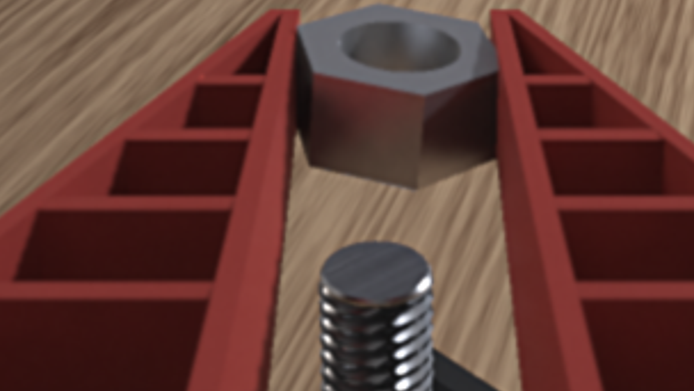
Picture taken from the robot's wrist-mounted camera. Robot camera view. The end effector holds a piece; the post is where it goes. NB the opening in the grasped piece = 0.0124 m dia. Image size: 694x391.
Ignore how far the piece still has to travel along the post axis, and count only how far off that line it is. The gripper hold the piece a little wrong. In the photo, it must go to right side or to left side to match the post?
Left side
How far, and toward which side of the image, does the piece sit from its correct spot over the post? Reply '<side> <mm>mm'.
right 1.8mm
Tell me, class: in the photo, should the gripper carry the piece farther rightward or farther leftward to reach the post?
It should carry it farther leftward.
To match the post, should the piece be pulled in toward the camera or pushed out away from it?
Pulled in
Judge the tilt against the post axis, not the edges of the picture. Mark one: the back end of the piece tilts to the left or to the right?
right
